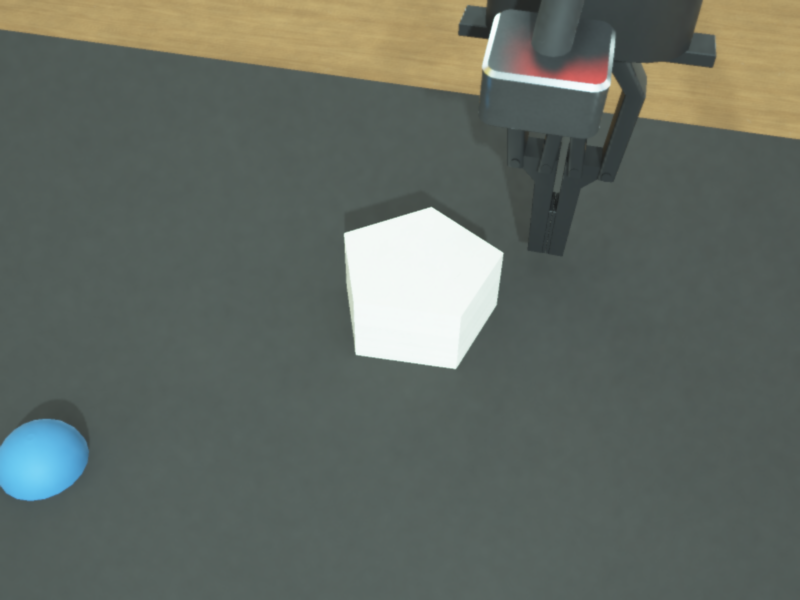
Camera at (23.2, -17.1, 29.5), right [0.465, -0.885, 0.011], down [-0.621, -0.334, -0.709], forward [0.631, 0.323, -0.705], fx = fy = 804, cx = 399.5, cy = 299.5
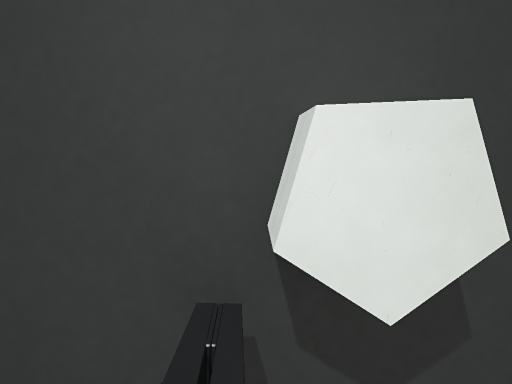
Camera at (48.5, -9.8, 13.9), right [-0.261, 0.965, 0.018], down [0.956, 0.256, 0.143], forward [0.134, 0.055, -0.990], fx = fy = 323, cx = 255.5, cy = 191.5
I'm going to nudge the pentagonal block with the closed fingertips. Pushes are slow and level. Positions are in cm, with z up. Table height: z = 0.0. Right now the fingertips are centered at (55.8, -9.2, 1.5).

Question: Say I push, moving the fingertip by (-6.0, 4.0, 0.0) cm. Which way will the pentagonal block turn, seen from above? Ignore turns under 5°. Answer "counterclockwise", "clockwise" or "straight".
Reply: straight
